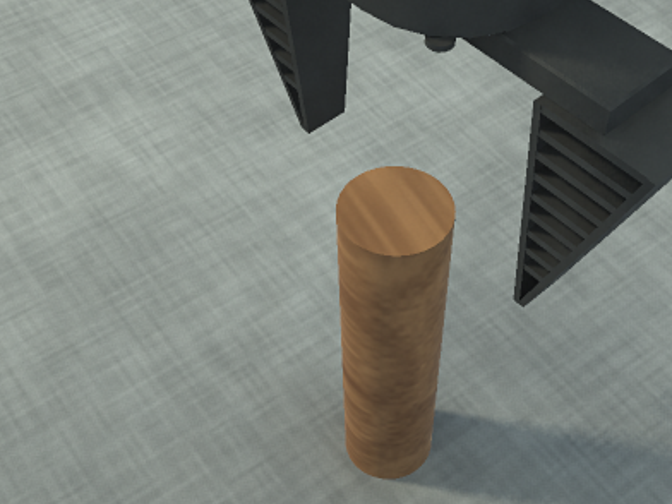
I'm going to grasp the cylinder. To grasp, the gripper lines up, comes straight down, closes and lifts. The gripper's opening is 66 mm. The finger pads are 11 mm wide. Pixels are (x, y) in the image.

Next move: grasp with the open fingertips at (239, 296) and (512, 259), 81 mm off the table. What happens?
It's held firmly, and lifts cleanly.
